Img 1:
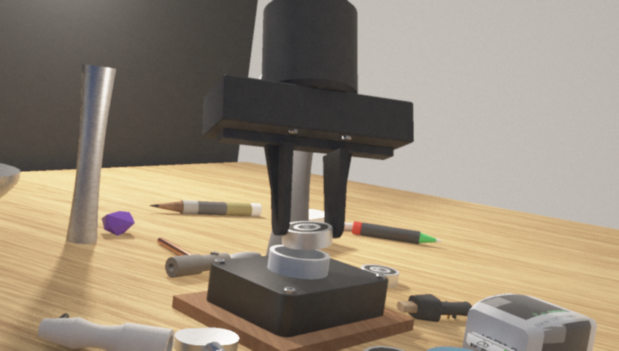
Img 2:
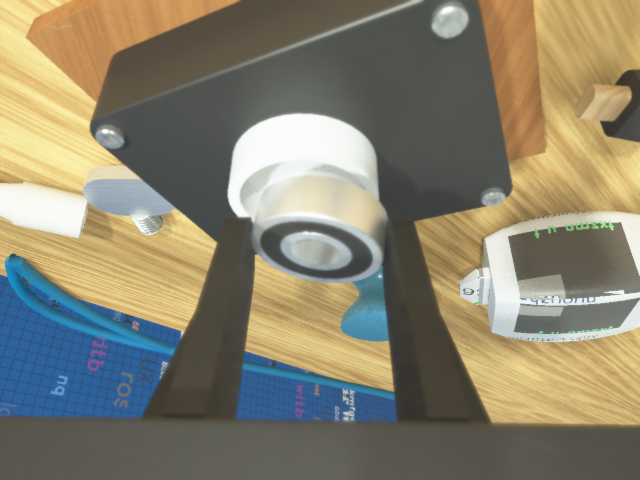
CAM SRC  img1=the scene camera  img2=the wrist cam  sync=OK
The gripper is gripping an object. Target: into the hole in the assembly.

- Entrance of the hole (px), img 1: (300, 252)
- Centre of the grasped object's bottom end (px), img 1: (307, 243)
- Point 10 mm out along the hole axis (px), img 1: (302, 235)
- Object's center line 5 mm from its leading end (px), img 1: (307, 234)
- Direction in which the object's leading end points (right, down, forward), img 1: [0.01, 0.99, 0.17]
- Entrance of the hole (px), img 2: (303, 201)
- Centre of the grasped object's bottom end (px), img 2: (323, 215)
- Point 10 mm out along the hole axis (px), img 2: (302, 237)
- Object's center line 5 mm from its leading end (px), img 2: (319, 234)
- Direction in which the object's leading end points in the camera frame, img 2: [0.17, -0.85, 0.50]
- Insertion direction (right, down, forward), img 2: [0.01, -0.86, 0.51]
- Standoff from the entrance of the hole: 5.4 mm
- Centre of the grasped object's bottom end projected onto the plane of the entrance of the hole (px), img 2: (323, 196)
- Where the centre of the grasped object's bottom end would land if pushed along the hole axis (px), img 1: (306, 251)

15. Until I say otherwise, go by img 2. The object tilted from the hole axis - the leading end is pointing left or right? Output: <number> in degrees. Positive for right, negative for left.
+8.9

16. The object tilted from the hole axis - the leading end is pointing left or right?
Right

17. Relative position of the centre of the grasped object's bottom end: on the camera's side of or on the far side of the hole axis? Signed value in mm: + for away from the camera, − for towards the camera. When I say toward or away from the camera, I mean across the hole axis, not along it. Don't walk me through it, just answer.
-2.1

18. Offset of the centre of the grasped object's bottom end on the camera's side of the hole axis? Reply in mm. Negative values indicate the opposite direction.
+2.1

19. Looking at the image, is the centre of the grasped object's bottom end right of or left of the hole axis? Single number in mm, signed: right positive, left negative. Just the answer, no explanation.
+4.6

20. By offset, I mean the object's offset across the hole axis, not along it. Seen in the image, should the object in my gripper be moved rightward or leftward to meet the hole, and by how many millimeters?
Leftward, 4.6 mm

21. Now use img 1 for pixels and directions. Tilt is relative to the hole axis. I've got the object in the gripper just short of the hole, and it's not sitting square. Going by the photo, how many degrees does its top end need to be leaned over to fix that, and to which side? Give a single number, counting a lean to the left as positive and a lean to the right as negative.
-8.1°

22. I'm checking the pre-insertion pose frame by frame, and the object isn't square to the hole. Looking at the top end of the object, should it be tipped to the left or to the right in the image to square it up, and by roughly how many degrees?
To the right, about 8.1°
